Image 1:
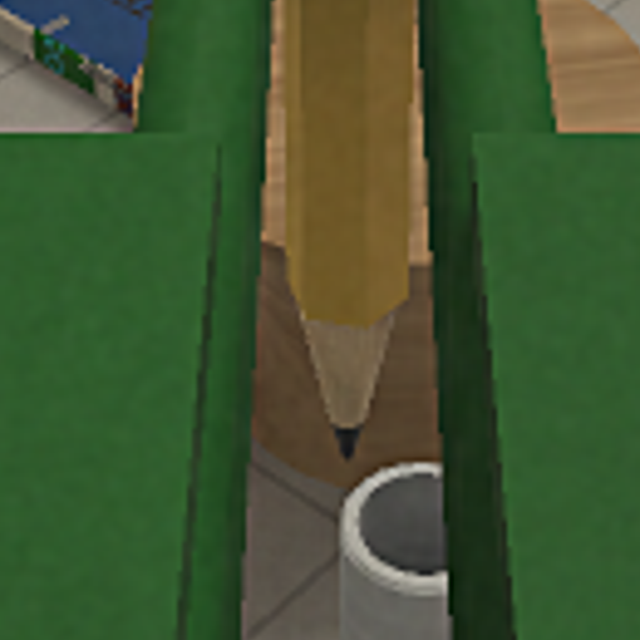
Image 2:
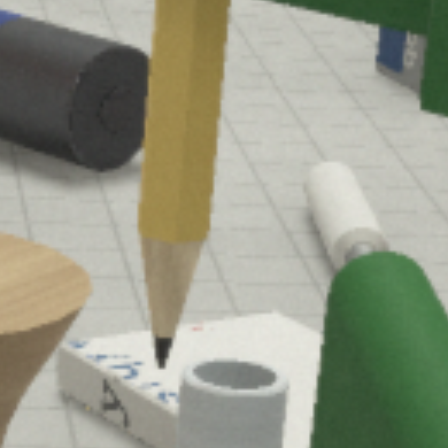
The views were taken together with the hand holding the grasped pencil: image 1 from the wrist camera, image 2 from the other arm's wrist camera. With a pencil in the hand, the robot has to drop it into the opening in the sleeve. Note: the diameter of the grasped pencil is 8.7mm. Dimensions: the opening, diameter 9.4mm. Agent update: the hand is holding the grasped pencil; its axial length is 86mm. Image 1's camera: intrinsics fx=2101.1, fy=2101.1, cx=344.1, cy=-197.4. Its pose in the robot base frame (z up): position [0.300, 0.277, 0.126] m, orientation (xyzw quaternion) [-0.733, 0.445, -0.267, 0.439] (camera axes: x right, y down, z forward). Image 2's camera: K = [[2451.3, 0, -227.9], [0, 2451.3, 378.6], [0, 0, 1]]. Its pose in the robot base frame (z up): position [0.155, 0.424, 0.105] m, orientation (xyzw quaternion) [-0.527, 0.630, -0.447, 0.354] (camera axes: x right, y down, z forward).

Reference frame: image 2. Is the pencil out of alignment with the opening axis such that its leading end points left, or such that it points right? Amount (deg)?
0°
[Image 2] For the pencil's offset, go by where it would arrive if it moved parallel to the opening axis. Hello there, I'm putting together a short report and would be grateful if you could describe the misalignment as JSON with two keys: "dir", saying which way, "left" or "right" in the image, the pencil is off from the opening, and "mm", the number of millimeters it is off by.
{"dir": "left", "mm": 8.3}
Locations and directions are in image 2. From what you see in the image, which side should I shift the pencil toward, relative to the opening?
The right
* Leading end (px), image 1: [347, 455]
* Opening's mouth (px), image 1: [423, 522]
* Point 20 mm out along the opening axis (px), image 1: [429, 304]
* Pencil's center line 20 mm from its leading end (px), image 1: [347, 241]
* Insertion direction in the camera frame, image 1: [0.00, 0.88, 0.47]
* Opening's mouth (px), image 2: [235, 374]
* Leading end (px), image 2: [160, 367]
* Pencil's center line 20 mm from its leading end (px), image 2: [175, 196]
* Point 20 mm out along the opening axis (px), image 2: [252, 202]
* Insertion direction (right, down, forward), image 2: [-0.03, 0.94, 0.35]
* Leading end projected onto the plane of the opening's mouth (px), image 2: [160, 368]
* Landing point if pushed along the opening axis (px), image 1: [347, 456]
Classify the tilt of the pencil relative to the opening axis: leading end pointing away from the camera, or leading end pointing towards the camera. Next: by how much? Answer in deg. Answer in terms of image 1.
0°
